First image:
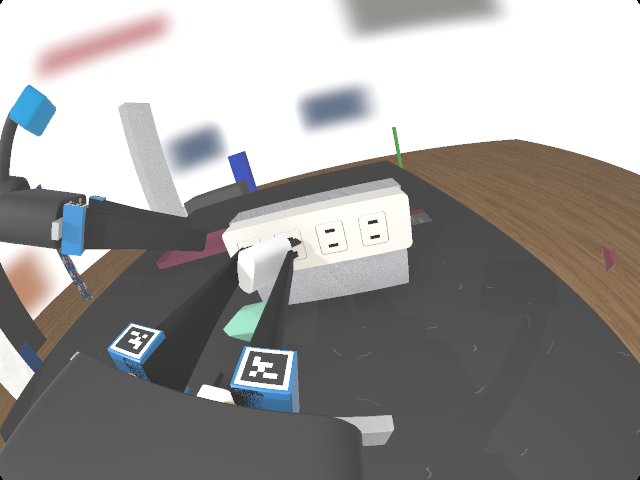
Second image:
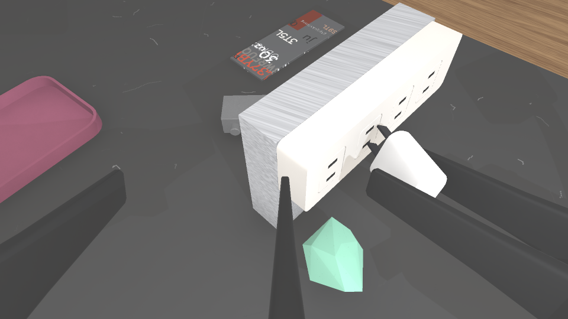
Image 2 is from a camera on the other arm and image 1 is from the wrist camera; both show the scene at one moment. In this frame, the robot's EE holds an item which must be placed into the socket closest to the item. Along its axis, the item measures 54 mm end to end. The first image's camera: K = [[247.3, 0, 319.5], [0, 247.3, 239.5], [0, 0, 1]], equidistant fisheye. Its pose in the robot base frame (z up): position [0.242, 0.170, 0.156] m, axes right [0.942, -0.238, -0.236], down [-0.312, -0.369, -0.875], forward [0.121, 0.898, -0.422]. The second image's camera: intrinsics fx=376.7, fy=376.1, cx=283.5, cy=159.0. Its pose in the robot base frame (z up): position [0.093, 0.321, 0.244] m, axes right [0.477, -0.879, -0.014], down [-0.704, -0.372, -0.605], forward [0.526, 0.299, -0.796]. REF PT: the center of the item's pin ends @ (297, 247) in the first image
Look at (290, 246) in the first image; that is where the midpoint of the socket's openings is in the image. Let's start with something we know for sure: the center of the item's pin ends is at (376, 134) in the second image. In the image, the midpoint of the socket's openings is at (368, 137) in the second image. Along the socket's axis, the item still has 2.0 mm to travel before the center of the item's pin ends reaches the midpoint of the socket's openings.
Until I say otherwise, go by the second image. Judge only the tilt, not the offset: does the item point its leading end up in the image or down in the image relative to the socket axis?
up
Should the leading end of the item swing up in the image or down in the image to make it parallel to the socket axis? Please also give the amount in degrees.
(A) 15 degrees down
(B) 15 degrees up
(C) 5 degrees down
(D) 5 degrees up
A
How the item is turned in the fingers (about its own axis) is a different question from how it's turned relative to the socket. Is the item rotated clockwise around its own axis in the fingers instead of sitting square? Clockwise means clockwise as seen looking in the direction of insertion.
yes
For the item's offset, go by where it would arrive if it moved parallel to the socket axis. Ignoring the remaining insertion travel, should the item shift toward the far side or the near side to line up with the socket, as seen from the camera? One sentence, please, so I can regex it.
It should shift toward the near side.
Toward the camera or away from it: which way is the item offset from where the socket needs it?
Away
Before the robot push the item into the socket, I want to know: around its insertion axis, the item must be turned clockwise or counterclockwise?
Counterclockwise
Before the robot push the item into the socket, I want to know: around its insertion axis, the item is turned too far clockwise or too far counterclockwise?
Too far clockwise
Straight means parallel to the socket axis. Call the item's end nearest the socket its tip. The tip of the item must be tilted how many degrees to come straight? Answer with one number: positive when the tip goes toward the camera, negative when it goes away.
+30°
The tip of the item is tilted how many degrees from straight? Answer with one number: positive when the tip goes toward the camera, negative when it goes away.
-30°
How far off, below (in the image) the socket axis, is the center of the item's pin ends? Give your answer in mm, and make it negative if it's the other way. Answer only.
-3.7
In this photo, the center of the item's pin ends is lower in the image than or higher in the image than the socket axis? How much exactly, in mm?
higher, 3.7 mm
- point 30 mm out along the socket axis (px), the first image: (284, 266)
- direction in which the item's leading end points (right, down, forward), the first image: [0.56, -0.29, 0.78]
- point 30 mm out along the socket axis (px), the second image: (411, 165)
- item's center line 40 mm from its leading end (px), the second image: (409, 179)
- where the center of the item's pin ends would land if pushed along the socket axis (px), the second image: (373, 133)
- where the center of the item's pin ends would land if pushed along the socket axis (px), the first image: (297, 246)
